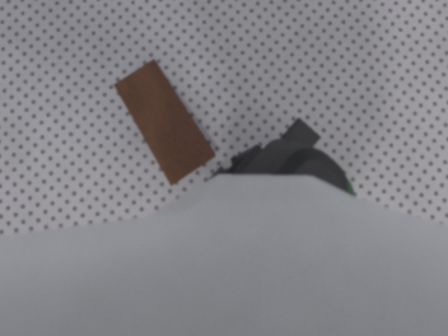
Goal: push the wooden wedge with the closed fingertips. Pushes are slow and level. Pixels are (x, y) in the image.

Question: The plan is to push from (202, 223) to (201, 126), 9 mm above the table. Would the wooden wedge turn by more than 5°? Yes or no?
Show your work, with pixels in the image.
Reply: In the image, it goes mostly up.
The center of mass is at (170, 131).
The push's line passes right of the center of mass.
Pushing up, right of the center of mass, turns it counterclockwise.
Answer: Yes
